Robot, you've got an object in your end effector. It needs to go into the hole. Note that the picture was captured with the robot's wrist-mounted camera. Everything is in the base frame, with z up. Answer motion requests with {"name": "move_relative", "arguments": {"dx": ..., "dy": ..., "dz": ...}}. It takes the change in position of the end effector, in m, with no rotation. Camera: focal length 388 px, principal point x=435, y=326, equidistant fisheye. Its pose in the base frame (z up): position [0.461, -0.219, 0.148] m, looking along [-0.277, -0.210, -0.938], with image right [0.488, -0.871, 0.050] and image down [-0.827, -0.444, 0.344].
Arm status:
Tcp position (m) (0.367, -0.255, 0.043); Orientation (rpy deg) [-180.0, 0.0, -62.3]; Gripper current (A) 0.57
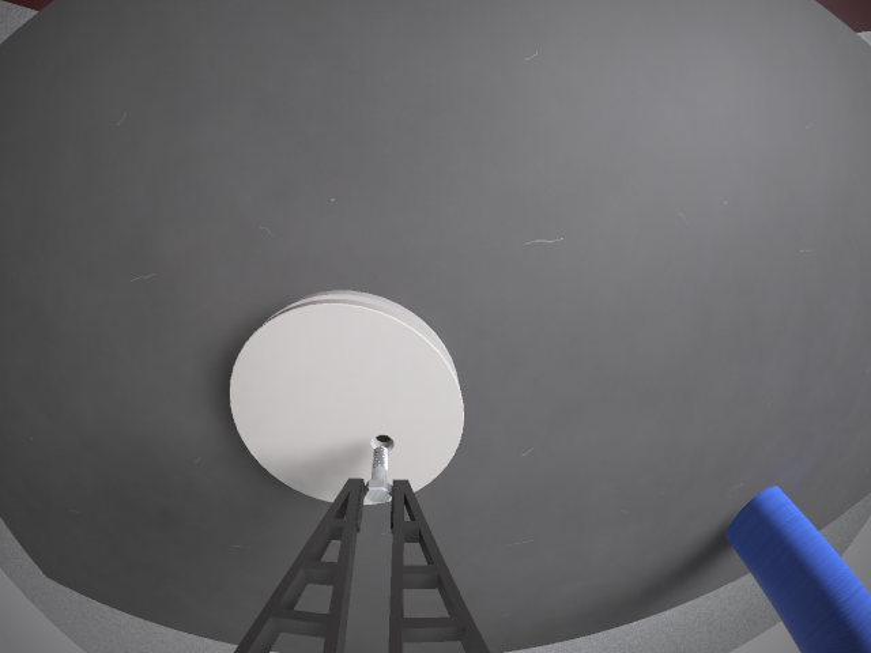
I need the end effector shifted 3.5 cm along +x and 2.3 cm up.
{"name": "move_relative", "arguments": {"dx": 0.035, "dy": 0.000, "dz": 0.023}}

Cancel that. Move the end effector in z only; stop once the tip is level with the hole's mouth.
{"name": "move_relative", "arguments": {"dx": 0.000, "dy": 0.000, "dz": -0.008}}
